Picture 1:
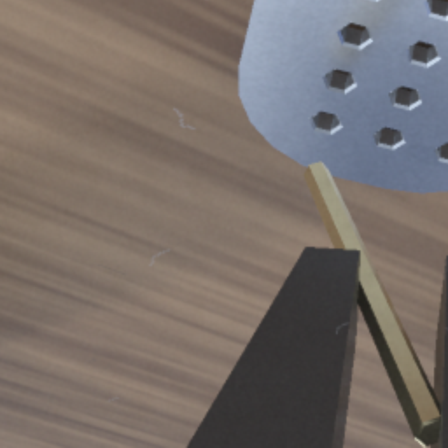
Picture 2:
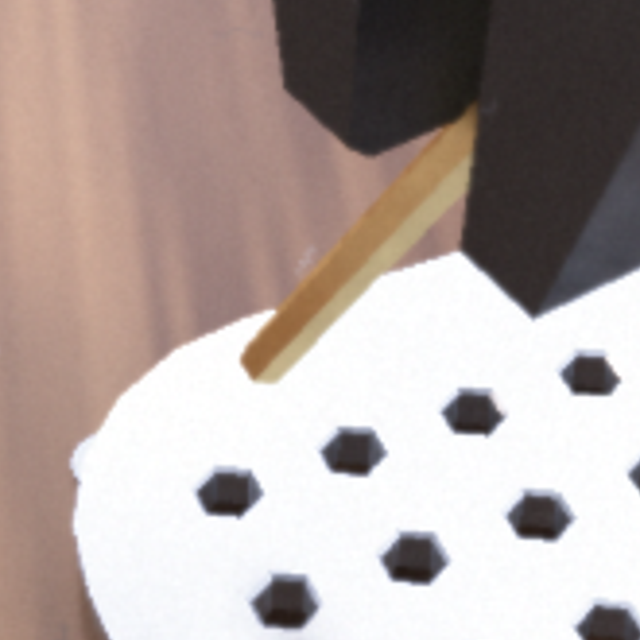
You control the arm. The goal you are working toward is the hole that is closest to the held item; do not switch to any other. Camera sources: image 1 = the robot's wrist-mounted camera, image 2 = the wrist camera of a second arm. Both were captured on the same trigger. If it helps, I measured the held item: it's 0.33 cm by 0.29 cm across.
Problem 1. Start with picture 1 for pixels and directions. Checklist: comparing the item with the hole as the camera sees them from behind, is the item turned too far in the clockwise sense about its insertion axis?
No
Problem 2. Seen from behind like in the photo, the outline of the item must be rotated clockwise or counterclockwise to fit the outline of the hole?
clockwise
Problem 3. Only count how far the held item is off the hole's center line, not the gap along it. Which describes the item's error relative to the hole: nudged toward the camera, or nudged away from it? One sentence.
It's nudged toward the camera.
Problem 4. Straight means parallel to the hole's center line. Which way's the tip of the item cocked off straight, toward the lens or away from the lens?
Away
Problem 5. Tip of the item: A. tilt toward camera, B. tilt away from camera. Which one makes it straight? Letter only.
A
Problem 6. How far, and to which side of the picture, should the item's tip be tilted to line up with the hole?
19° to the right
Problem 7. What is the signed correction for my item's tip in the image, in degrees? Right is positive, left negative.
19°
